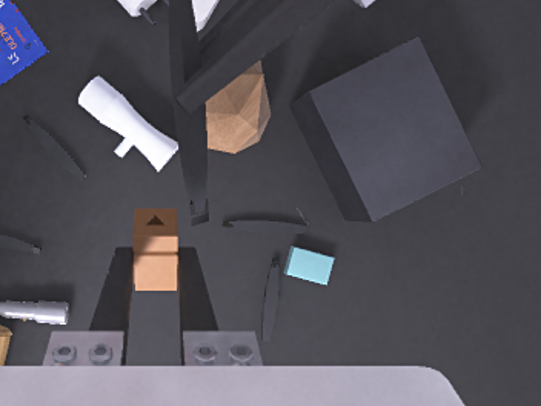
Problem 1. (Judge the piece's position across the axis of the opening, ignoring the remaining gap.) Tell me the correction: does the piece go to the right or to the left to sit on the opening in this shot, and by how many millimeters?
To the left, 13 millimeters
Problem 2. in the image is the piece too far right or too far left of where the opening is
too far right
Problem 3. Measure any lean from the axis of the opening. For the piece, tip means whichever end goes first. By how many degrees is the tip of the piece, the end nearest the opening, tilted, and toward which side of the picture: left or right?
6.2° to the right
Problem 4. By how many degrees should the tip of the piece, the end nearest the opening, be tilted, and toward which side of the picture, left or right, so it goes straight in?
6.2° to the left
